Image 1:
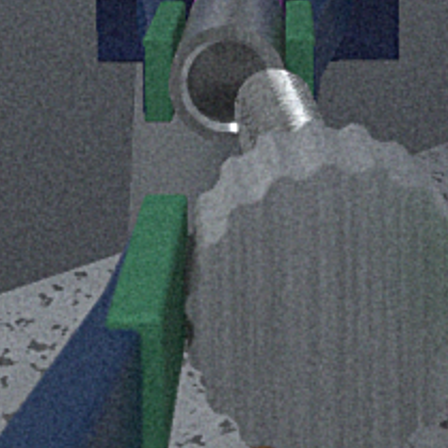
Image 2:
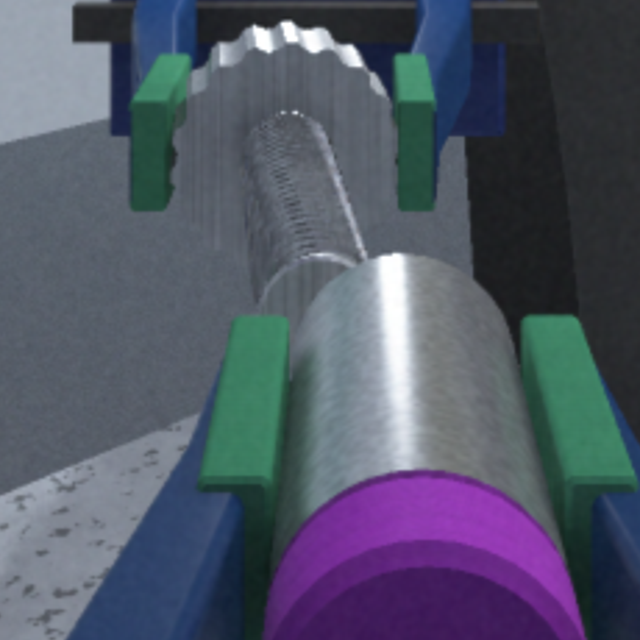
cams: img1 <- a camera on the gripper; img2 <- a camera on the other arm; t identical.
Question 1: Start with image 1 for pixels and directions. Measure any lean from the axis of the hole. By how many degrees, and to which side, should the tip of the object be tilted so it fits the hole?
7° to the right

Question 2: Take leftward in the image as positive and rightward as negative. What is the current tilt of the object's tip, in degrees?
7°

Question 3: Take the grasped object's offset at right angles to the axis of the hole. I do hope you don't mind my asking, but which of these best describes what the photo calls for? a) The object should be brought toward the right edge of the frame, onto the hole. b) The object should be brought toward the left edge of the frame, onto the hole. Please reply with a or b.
b

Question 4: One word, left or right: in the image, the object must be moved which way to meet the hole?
left
